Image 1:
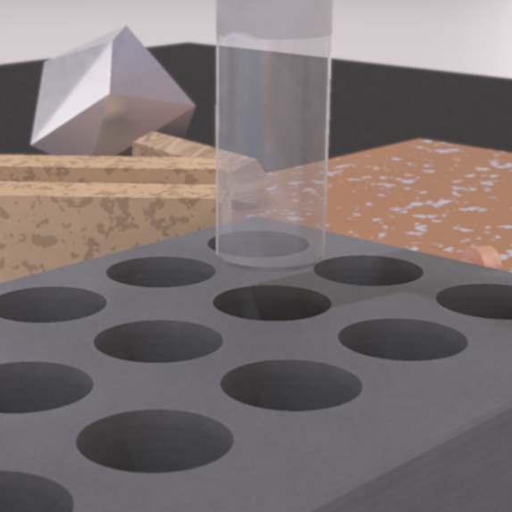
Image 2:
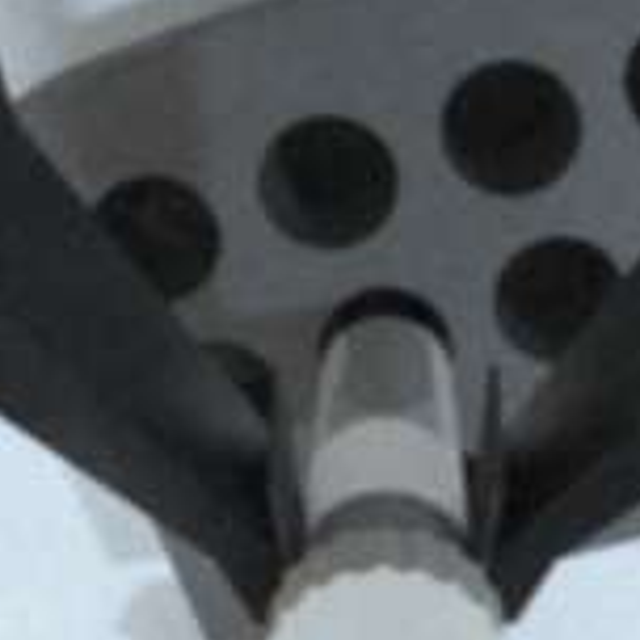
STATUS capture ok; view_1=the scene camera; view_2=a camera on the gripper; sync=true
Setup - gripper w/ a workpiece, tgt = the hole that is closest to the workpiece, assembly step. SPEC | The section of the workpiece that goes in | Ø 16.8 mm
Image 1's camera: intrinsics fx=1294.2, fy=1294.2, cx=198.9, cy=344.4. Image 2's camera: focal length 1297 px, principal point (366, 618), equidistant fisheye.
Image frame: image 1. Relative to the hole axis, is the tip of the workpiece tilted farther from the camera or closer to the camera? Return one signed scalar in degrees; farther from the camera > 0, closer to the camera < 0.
0
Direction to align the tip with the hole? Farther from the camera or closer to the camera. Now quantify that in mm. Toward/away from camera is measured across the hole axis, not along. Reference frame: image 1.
Closer, 0.7 mm
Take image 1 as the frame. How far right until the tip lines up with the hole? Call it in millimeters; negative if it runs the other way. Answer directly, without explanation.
0.4
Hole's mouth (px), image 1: (272, 302)
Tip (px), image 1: (270, 258)
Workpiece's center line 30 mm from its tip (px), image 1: (273, 61)
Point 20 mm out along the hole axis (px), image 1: (274, 175)
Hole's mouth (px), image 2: (385, 350)
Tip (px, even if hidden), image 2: (385, 375)
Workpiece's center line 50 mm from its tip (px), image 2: (385, 562)
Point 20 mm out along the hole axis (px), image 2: (385, 407)
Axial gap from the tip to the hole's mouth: 6.9 mm
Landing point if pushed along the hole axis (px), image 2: (385, 356)
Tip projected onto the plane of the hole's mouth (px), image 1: (269, 300)
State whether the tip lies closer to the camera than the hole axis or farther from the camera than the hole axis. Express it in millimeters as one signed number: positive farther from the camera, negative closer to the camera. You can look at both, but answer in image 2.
0.9
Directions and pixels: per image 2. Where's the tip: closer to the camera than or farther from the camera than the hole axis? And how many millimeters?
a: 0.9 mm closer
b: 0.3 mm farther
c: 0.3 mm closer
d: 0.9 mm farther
d
